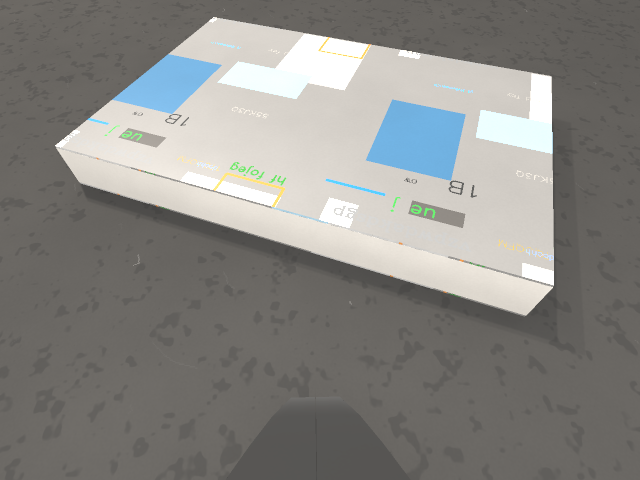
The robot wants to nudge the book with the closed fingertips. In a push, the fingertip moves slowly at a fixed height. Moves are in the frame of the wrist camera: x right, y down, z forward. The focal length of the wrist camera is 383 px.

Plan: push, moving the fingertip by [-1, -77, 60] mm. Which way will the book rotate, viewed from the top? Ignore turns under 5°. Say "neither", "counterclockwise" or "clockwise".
neither
